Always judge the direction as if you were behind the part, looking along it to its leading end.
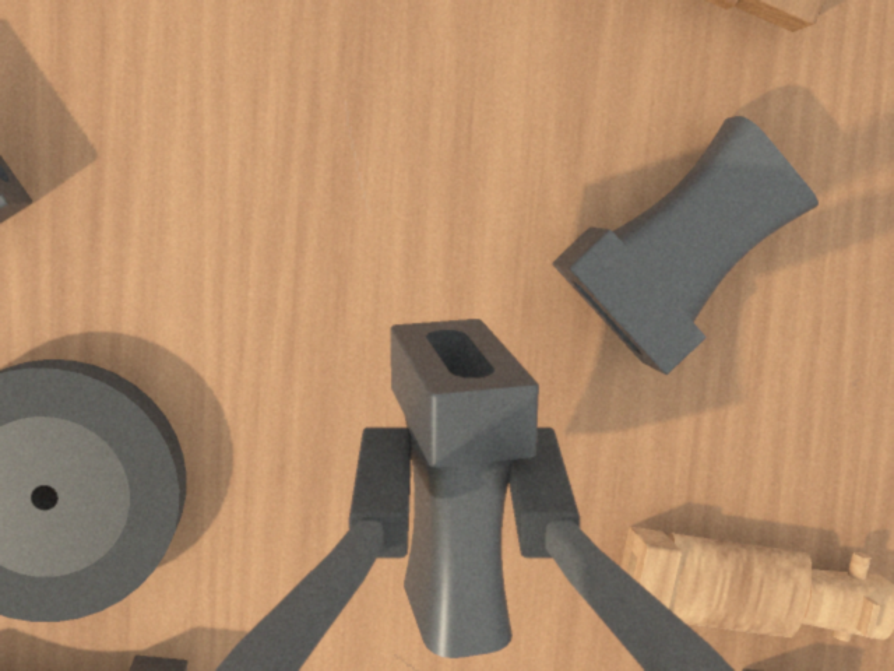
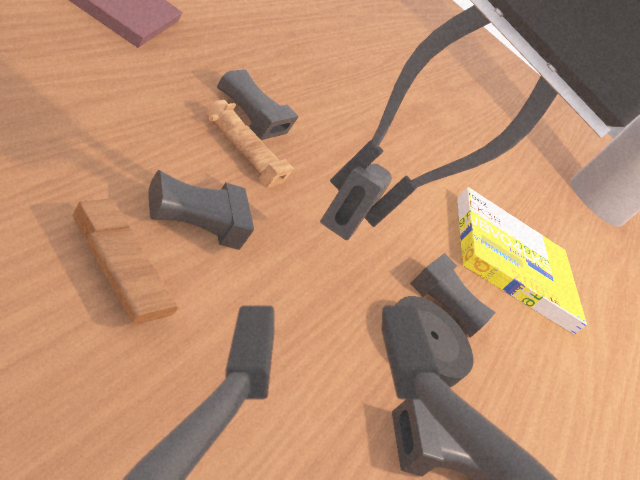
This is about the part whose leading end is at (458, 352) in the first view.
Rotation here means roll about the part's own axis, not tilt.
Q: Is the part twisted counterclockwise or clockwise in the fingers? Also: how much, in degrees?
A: Clockwise, 13°
